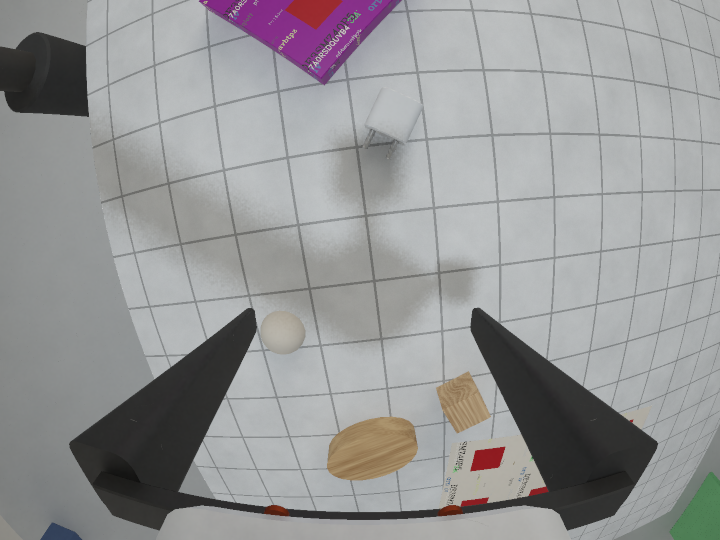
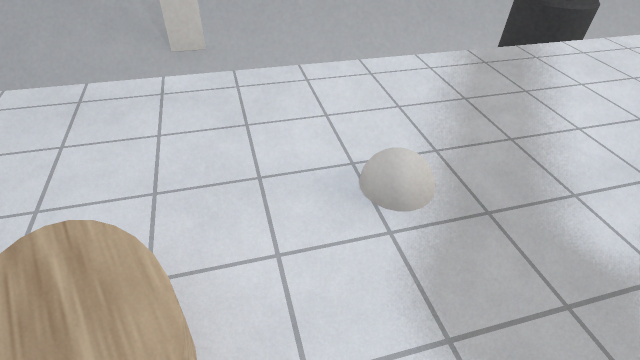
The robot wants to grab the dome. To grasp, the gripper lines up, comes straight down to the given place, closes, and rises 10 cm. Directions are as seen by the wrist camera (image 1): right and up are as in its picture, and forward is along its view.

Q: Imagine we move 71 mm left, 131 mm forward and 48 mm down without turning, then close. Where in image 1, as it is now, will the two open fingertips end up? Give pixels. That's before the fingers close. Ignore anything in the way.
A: (224, 350) and (342, 354)

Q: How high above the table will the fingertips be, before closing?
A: 13 mm

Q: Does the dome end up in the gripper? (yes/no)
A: no
